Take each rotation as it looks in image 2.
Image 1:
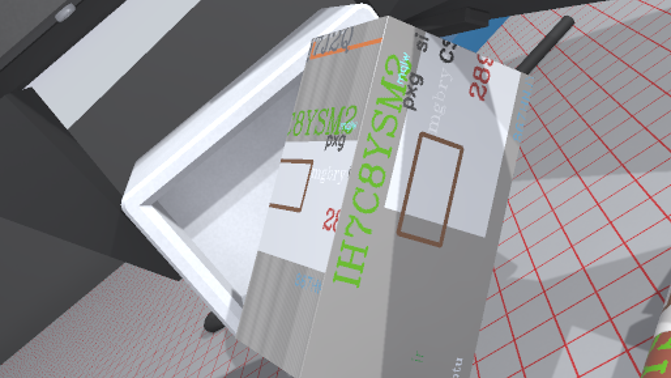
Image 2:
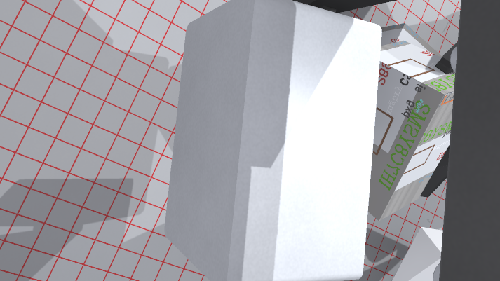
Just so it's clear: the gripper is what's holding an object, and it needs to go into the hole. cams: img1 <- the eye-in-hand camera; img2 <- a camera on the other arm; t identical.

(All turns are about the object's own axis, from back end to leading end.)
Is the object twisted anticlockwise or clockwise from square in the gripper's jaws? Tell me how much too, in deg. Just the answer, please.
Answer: anticlockwise, 9.4°
